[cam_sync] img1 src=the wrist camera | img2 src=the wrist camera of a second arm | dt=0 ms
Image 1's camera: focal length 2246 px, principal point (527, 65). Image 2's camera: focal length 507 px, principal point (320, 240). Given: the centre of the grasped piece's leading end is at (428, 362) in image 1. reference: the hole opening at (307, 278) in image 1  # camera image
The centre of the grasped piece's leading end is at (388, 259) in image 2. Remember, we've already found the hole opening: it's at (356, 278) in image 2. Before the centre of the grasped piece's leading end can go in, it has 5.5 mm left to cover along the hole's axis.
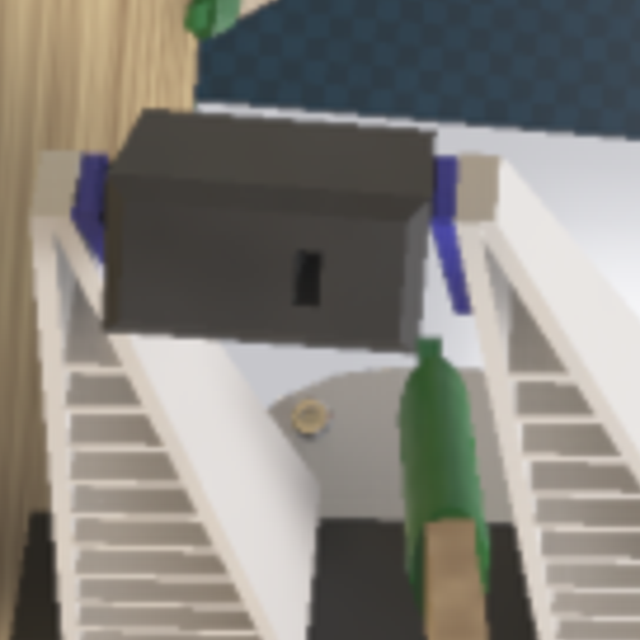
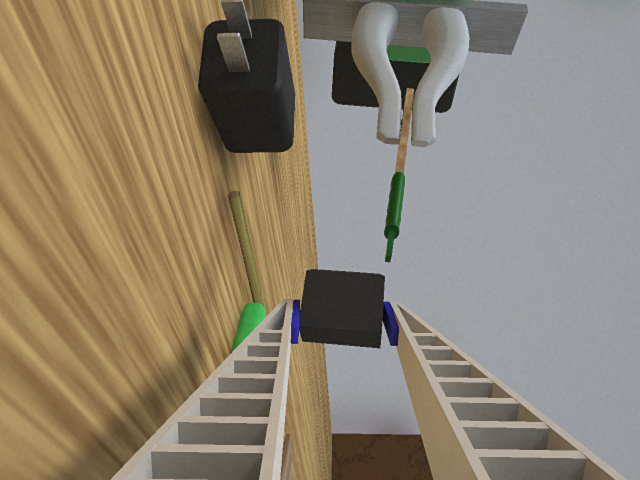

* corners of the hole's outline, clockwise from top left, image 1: (295, 249), (322, 251), (318, 307), (292, 305)
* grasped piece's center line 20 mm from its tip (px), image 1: (441, 492)
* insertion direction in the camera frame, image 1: [-0.02, -0.25, 0.97]
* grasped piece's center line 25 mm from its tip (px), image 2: (396, 191)
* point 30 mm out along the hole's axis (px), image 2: (363, 197)
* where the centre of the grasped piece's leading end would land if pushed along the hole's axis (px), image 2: (387, 275)
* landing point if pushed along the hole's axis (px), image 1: (430, 332)
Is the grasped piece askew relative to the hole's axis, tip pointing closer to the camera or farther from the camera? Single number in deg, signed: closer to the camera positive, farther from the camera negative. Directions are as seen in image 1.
0
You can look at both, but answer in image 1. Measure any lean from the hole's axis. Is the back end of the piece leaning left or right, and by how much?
Right, 4°
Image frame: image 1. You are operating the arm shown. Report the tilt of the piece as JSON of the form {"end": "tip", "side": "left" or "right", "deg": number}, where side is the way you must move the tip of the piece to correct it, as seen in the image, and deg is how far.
{"end": "tip", "side": "right", "deg": 4}
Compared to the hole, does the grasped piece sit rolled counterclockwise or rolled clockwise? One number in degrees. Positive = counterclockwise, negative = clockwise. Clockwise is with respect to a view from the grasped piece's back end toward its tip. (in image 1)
4
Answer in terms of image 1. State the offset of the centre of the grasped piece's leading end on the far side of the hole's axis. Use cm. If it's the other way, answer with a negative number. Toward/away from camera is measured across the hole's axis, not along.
0.27
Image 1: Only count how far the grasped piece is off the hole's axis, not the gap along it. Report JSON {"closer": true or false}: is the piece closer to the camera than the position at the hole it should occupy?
{"closer": false}
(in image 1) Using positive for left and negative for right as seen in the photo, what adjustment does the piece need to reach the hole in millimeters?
+9.1 mm
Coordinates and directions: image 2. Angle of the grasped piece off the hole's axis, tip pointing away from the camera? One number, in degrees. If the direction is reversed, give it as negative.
0
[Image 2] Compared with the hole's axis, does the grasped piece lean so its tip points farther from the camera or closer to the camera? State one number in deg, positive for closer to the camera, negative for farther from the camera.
0
